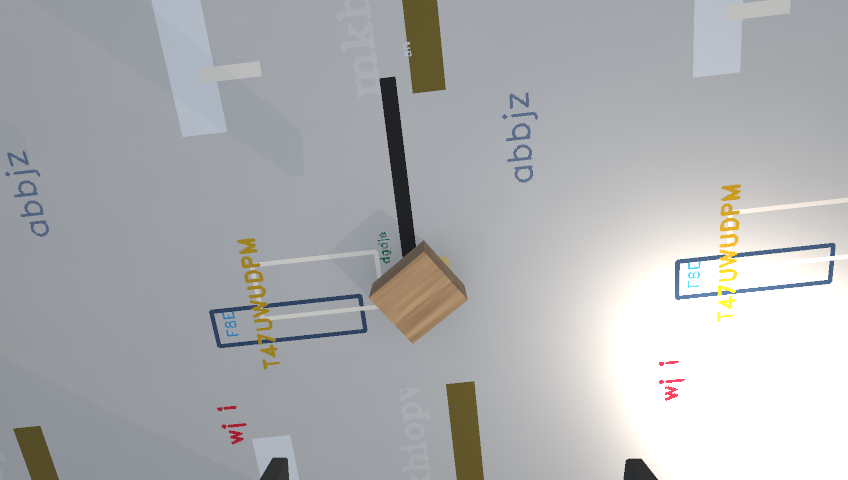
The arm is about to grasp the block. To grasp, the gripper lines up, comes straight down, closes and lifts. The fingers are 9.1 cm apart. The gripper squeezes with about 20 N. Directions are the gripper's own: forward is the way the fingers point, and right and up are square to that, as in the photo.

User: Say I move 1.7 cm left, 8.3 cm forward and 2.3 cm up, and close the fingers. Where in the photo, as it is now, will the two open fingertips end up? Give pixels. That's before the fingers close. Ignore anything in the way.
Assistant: (294, 289) and (513, 290)

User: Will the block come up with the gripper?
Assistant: Yes

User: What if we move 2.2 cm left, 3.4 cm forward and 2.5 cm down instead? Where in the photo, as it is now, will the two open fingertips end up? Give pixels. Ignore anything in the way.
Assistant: (253, 471) and (515, 472)

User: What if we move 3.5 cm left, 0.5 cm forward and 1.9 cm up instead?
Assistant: (159, 406) and (495, 407)
